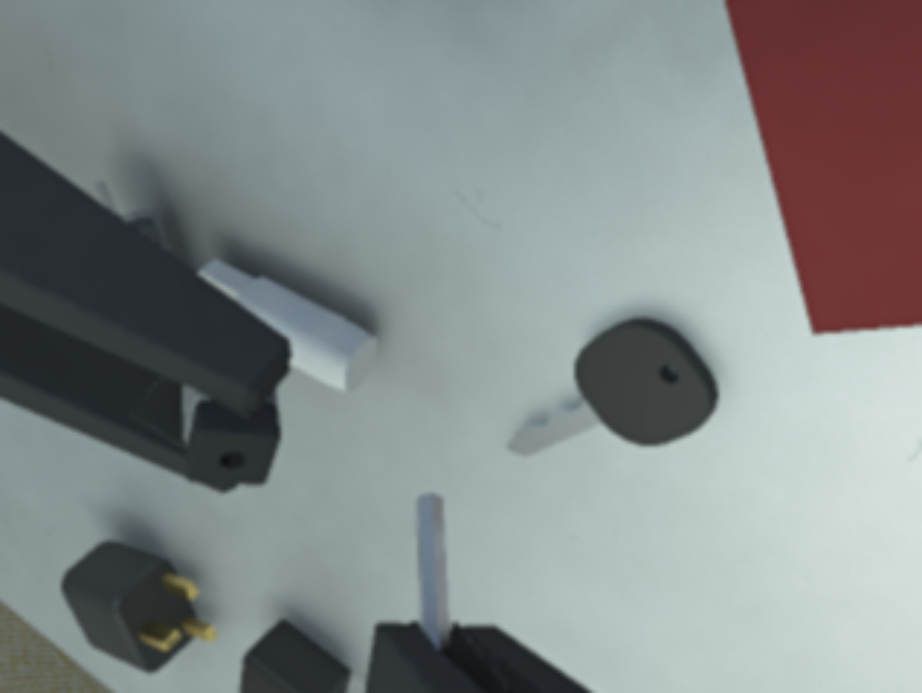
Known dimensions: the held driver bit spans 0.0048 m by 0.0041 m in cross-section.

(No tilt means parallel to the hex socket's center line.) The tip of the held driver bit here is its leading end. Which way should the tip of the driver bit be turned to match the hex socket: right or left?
Left
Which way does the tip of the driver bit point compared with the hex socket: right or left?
Right
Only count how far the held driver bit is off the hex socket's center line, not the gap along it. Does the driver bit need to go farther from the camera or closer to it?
Closer to the camera, by 10.8 mm.
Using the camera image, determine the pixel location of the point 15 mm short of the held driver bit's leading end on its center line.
(432, 573)
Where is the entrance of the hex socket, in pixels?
(233, 460)
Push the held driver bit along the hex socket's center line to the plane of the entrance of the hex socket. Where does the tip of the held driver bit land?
(424, 469)
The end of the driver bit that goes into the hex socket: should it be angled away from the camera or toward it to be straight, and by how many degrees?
Toward the camera, 2.7°
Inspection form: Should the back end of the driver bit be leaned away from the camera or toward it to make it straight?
The back end should be leaned 2.7° away from the camera.
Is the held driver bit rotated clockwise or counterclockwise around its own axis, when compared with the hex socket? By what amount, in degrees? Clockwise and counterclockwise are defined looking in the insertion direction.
Can't tell exactly from this view: somewhere between 6.0° clockwise and 35.0° counterclockwise. A closer look or another angle would help.
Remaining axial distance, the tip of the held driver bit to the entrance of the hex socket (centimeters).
0.64 cm
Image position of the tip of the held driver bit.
(429, 499)
